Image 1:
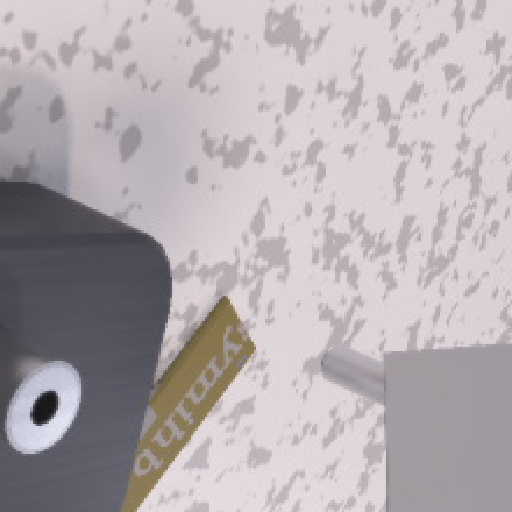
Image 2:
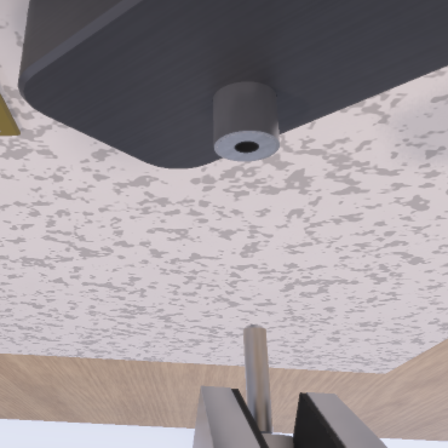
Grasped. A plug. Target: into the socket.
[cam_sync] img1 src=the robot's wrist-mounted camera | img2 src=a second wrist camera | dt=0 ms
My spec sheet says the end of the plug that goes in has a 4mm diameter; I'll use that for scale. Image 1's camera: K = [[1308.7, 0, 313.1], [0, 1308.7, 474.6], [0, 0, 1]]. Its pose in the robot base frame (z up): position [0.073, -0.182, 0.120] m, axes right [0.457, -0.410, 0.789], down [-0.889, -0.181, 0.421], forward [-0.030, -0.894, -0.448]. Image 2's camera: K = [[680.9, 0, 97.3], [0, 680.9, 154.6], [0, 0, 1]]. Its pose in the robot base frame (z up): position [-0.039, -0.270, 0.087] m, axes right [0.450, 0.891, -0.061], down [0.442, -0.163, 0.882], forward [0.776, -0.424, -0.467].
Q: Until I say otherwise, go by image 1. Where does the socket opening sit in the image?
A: (44, 407)
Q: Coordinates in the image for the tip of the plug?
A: (329, 360)
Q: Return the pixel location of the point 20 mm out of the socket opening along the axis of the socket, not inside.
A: (181, 486)
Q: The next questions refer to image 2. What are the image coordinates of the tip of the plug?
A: (254, 326)
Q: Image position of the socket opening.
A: (246, 146)
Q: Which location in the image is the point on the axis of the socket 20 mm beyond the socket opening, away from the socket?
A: (252, 258)
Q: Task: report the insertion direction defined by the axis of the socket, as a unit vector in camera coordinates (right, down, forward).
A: [0.06, -0.88, 0.47]
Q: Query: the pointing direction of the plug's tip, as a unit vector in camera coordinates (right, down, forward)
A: [0.04, -0.89, 0.45]
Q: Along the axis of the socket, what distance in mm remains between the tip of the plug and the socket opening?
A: 25.8 mm
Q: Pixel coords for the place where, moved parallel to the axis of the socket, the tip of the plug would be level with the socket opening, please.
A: (248, 193)
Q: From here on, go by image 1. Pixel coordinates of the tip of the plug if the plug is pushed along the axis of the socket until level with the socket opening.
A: (145, 271)
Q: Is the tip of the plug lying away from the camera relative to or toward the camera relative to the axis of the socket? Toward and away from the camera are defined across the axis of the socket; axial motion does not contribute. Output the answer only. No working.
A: away
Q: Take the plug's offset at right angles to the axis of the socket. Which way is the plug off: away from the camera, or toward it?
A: away
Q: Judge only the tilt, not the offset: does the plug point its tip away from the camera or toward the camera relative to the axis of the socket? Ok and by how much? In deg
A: 0 degrees
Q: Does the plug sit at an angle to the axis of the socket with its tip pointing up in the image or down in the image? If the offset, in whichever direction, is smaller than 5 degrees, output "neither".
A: neither
